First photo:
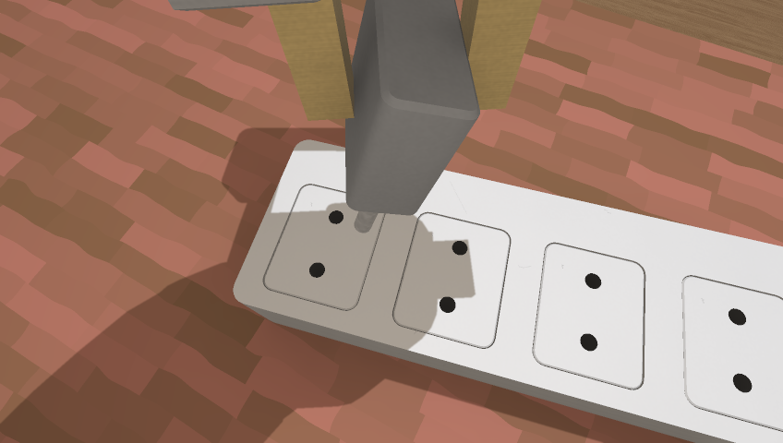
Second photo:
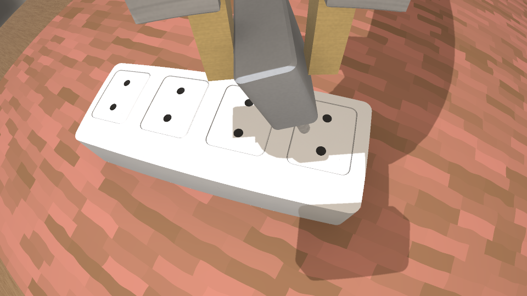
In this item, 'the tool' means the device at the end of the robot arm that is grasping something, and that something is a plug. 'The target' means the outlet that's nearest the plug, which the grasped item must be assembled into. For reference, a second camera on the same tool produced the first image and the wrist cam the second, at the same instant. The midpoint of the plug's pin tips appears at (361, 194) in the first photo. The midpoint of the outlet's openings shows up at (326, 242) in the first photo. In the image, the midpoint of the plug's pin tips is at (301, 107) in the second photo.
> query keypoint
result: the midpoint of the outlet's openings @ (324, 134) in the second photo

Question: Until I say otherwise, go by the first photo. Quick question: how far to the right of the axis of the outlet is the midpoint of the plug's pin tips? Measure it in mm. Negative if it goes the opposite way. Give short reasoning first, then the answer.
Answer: Lower end at (361, 194), outlet at (326, 242)
Gap along the axis ≈ 28.6 mm
Pushed straight in, it lands at (368, 234)
Its miss has a component of 41.7 px right
Scale that way ≈ 3.08 px/mm
Offset = 41.7 / 3.08 = 13.5 mm
So: +13.5
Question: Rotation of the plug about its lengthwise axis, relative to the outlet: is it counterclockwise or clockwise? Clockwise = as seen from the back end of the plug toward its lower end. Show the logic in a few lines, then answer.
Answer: Across its lower end, its midline runs from (353, 193) to (369, 195)
Matched to the outlet, that would run from (353, 191) to (368, 197)
So it's rolled about 18° counterclockwise
So: counterclockwise
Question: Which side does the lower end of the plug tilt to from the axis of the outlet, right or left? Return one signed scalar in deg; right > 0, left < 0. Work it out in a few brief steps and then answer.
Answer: Lower end at (361, 194)
30 mm back along its center line: (391, 114)
If it were straight, that would be at (349, 121)
The difference has a component of 44.1 px right
At about 5.05 px/mm, that's 44.1 / 5.05 = 8.7 mm
Its back end leans asin(8.7 / 30) = 17° that way, so its lower end points left
So: -17
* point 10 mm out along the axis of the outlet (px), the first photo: (321, 231)
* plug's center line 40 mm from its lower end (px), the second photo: (270, 44)
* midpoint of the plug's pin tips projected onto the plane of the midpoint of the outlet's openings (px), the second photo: (298, 139)
